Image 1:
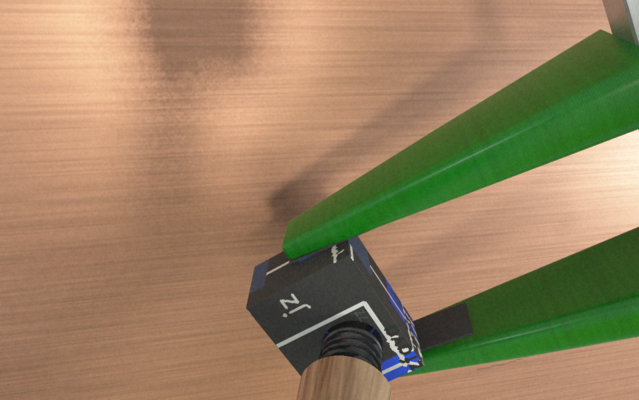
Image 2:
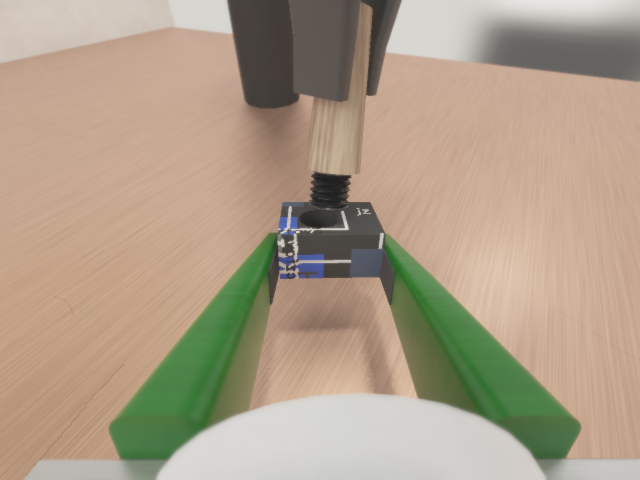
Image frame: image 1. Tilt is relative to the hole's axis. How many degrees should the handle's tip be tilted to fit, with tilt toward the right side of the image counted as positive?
-10°

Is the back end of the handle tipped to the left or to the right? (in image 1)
left

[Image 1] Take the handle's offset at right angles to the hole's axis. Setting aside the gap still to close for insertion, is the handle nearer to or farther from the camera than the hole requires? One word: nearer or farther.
nearer

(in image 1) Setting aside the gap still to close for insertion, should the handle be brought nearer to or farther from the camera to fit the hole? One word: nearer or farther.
farther
